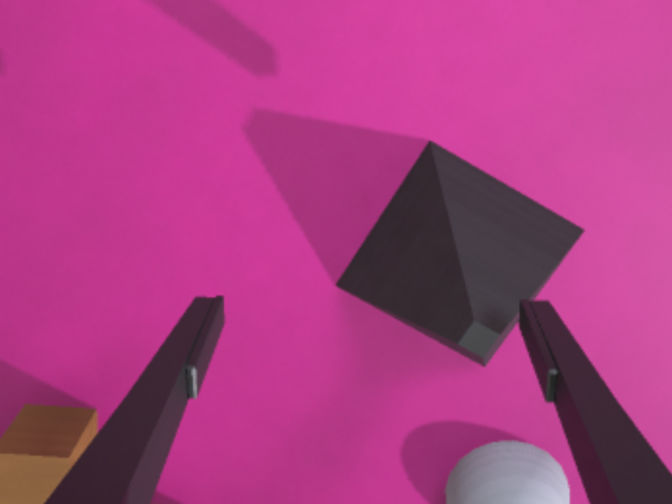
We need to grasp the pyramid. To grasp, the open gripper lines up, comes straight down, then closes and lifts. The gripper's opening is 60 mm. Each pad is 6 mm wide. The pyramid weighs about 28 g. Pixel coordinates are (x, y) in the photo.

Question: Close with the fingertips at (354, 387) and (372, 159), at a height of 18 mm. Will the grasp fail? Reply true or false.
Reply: true
